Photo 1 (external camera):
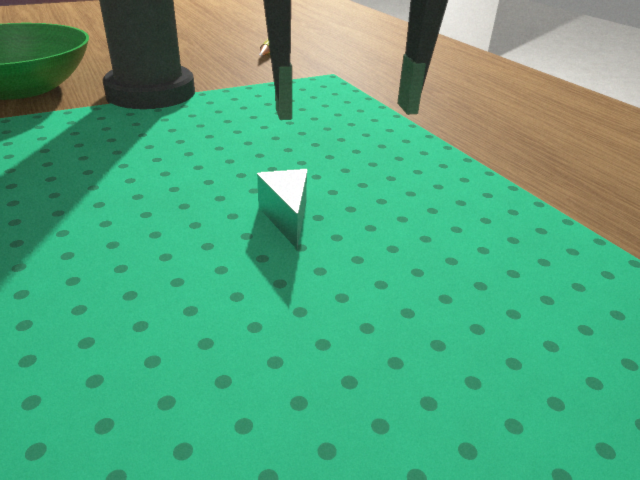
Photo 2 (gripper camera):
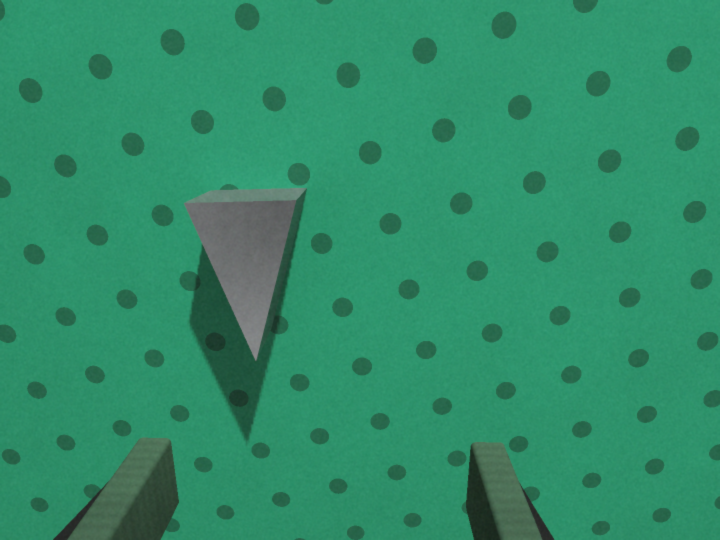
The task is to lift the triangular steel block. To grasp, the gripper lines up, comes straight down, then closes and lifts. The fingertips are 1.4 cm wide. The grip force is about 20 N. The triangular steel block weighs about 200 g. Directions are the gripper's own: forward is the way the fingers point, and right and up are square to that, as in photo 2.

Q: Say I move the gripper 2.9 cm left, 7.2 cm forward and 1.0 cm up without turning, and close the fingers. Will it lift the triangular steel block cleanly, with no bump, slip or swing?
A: Yes.
